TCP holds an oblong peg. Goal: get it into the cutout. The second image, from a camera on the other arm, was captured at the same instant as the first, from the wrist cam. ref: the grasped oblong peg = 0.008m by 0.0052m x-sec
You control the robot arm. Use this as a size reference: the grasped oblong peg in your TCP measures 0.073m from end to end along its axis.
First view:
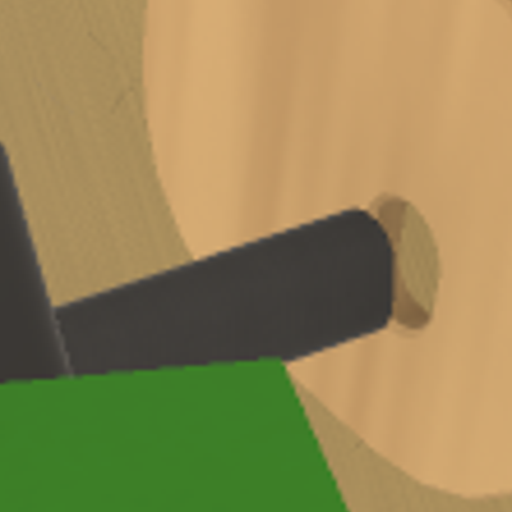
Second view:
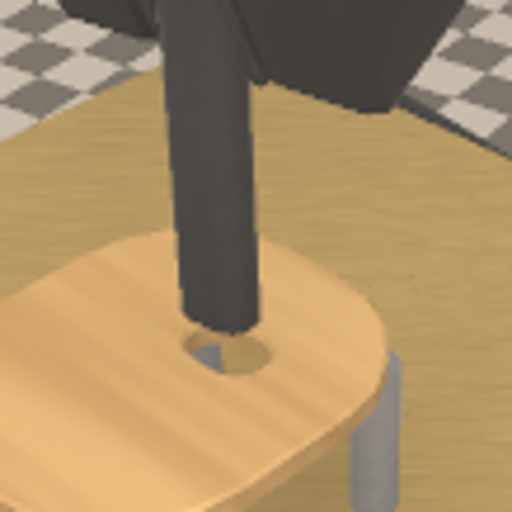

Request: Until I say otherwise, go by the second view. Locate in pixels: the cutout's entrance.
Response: (227, 346)
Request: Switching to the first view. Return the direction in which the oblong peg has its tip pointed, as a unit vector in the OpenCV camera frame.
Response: [0.91, -0.27, 0.31]
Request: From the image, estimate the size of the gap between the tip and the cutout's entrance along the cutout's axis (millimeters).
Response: 2.8 mm
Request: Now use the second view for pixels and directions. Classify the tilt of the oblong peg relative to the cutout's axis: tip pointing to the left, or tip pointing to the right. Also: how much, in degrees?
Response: 0 deg
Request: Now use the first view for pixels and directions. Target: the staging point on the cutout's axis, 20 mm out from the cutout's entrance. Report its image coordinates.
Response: (117, 363)
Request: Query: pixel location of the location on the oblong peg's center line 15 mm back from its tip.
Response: (155, 341)
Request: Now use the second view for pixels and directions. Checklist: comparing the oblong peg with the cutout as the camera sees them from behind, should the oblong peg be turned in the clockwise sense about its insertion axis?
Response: Yes
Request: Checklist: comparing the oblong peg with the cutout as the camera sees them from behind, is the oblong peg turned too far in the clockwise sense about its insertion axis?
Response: No
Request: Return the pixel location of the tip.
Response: (221, 314)
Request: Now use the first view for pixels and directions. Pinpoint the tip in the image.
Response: (367, 268)
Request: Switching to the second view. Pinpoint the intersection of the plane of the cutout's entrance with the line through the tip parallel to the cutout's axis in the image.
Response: (222, 338)
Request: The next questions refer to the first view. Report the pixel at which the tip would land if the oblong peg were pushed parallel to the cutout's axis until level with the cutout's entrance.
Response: (405, 255)
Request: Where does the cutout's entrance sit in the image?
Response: (398, 266)
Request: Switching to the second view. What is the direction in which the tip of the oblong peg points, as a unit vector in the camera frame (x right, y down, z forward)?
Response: [0.02, 0.78, 0.62]
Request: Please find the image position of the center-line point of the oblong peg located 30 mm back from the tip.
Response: (202, 21)
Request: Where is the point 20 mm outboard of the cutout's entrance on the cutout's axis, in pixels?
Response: (215, 161)
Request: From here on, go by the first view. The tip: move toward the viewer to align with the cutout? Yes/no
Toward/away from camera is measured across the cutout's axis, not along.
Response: No
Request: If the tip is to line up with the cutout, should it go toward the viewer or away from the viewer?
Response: Away
